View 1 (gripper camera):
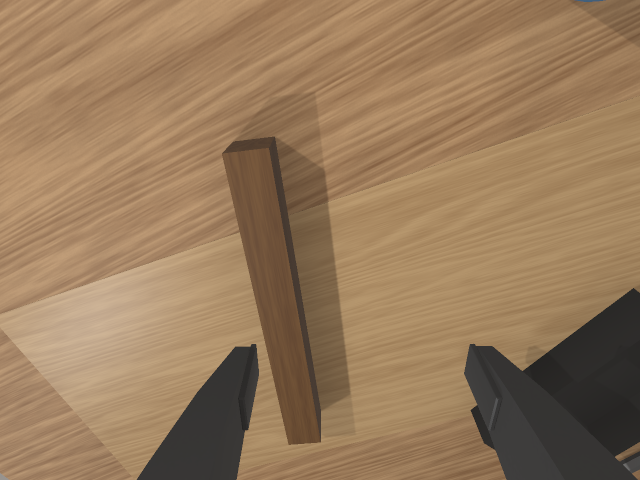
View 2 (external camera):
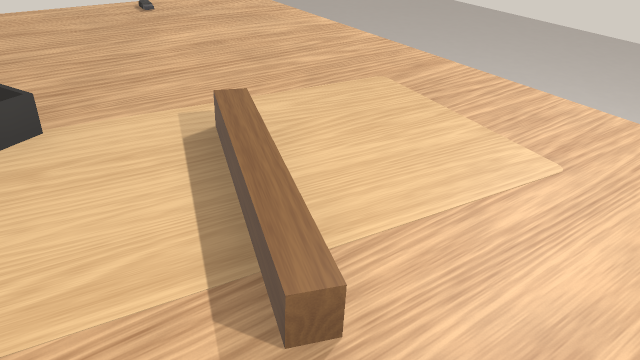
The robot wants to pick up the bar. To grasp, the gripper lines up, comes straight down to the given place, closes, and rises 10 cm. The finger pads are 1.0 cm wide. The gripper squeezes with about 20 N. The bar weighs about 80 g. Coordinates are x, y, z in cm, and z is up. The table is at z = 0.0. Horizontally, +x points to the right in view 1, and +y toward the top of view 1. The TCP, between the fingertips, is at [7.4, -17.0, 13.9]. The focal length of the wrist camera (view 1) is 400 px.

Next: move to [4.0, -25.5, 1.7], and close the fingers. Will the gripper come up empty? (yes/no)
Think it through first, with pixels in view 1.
Open fingertips: [241, 324] and [328, 324]
Their height above the table: 1.7 cm
Way in: clear.
The fingers overlap it by 1.0 cm from their tips.
Width at the pads: 2.3 cm
Once gripped, the pads press on it about 5° from head-on.
Weight: about 80 g
Center of mass: [282, 311], 0.8 cm horizontally from the middle of where it's gripped
The pads can hold that.
Answer: no

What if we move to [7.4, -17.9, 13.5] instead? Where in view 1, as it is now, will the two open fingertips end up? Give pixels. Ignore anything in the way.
[262, 372] and [455, 372]

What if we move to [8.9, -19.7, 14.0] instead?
[313, 431] and [502, 431]

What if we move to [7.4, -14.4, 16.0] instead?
[232, 331] and [524, 330]
